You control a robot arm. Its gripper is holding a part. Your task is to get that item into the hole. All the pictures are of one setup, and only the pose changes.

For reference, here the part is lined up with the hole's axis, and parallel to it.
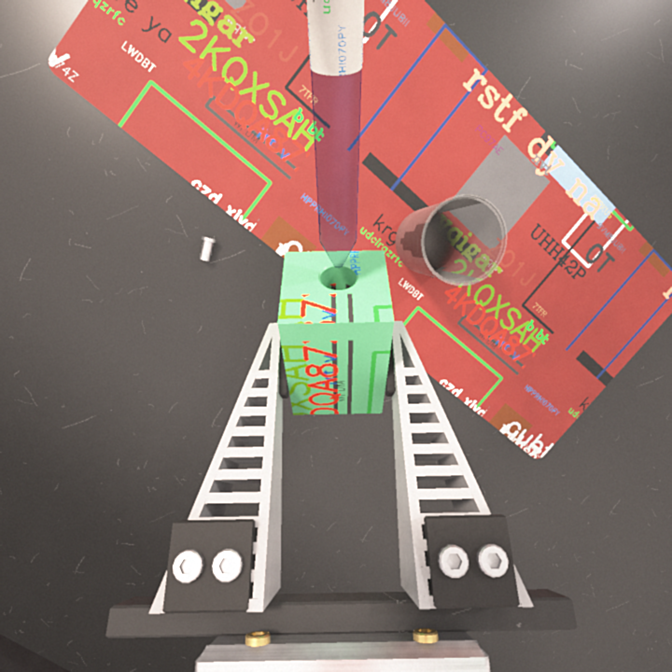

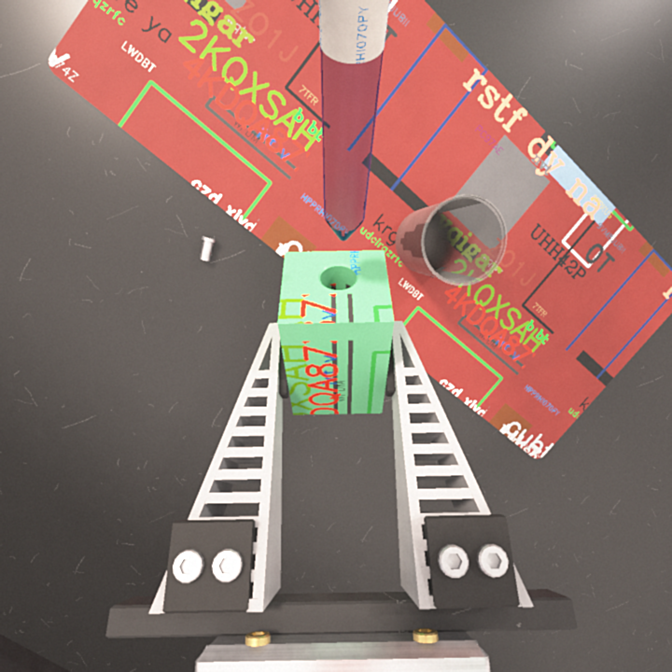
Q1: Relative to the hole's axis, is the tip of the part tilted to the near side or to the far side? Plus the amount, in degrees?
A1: far side, 17°
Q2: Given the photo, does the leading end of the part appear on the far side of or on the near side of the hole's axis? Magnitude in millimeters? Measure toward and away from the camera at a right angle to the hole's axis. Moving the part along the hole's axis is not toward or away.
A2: near side, 0.7 mm
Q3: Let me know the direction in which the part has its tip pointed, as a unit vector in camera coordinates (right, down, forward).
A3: [-0.01, 0.40, 0.92]
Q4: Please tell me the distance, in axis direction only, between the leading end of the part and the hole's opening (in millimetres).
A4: 12.5 mm

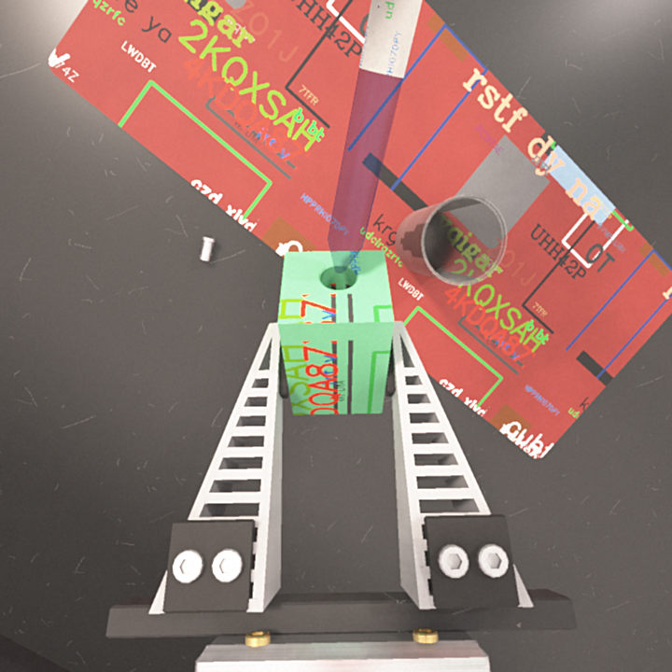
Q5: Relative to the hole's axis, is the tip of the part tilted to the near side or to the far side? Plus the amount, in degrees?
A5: near side, 14°
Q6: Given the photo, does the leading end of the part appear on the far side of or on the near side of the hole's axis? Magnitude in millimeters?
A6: far side, 0.1 mm
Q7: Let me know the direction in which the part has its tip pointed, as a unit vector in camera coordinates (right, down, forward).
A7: [-0.19, 0.81, 0.56]
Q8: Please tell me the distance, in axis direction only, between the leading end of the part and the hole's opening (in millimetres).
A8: 1.6 mm

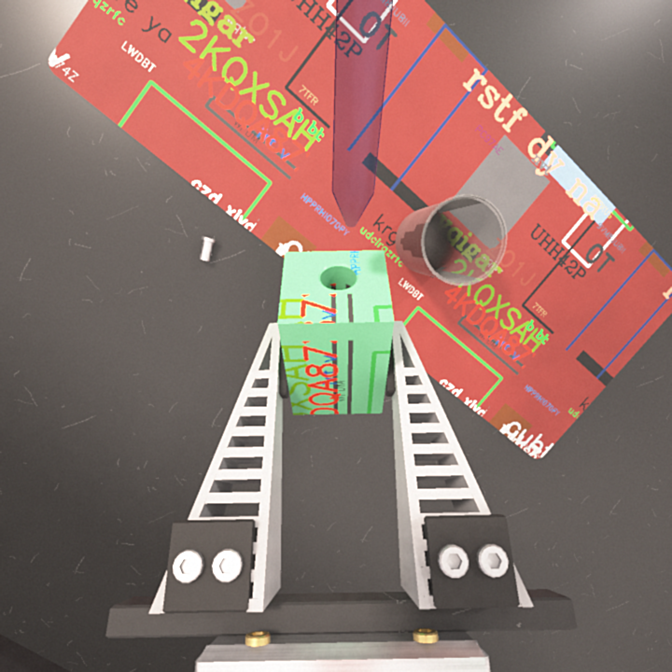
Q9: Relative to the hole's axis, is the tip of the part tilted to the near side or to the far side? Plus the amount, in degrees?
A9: near side, 3°
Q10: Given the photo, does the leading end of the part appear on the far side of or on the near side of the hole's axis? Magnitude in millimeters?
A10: near side, 2.4 mm
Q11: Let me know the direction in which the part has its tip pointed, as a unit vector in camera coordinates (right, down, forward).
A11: [-0.03, 0.69, 0.72]
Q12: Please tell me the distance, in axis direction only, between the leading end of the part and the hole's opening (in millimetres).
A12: 17.1 mm

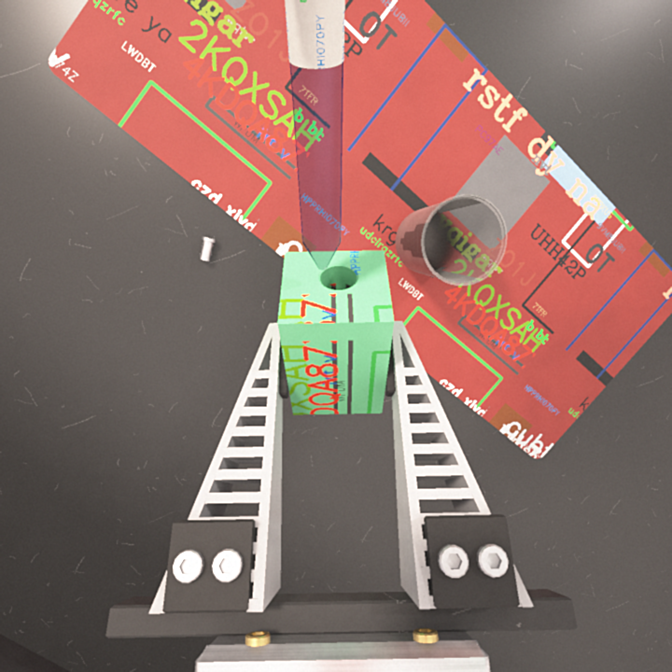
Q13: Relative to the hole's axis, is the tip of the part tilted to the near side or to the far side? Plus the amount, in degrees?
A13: 0°
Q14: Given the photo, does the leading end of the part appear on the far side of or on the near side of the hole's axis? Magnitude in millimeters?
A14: near side, 2.9 mm
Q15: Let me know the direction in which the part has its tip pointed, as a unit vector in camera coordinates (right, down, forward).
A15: [0.00, 0.65, 0.76]
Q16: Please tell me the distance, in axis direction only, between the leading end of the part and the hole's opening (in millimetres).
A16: 5.6 mm

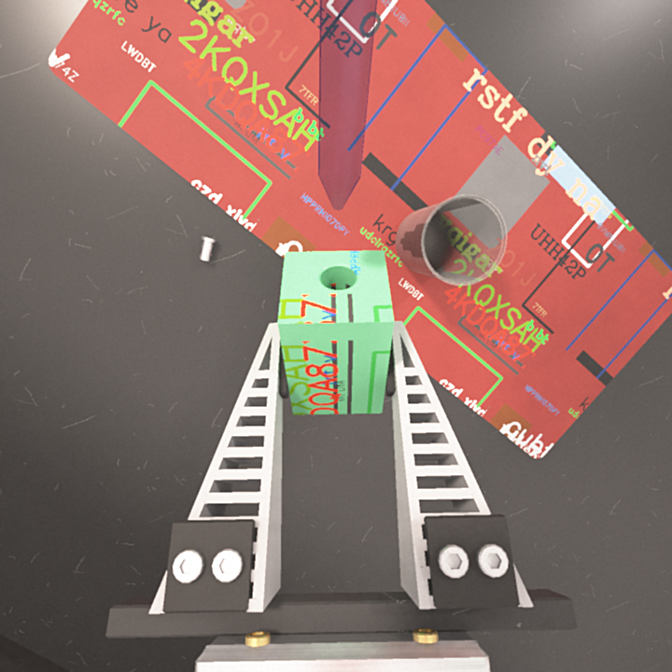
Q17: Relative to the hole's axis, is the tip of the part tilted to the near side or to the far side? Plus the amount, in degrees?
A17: far side, 1°
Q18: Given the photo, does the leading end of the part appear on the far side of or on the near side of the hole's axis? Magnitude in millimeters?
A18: far side, 0.2 mm
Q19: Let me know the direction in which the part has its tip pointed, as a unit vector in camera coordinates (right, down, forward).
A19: [-0.04, 0.64, 0.77]
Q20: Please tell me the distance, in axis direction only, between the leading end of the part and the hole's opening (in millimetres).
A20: 19.7 mm

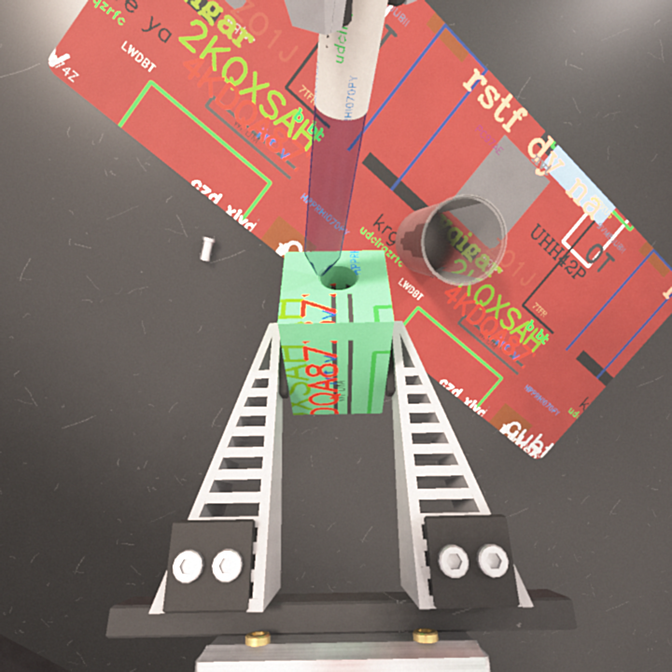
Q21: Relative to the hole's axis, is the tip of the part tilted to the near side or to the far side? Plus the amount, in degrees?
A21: far side, 10°
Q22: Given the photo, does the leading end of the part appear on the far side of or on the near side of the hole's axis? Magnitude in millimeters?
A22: near side, 0.3 mm
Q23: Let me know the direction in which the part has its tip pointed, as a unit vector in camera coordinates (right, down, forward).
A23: [-0.11, 0.51, 0.85]
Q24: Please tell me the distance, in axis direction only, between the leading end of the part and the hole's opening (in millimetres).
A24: 1.6 mm

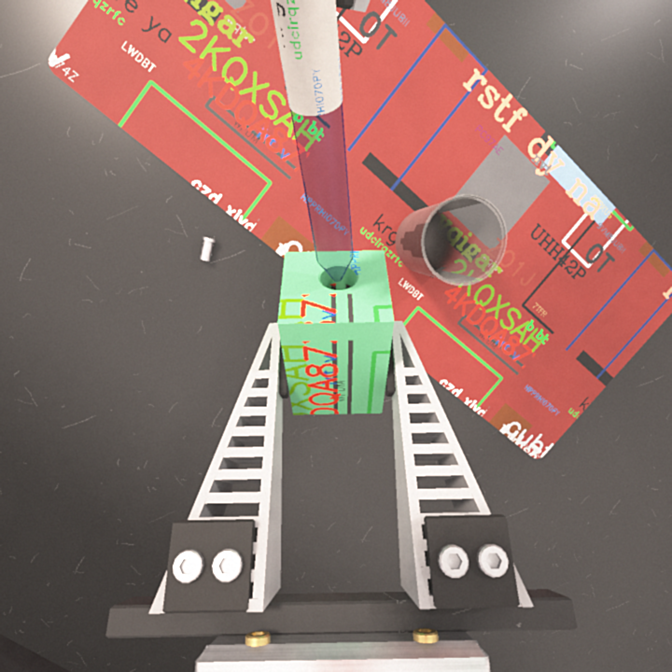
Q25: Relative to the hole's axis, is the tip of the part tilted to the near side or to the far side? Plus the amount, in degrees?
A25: far side, 7°
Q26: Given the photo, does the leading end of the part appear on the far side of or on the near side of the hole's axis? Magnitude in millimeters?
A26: near side, 2.1 mm
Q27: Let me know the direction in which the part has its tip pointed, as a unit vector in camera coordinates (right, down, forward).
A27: [0.09, 0.56, 0.82]
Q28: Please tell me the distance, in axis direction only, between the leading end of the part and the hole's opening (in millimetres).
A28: 1.1 mm
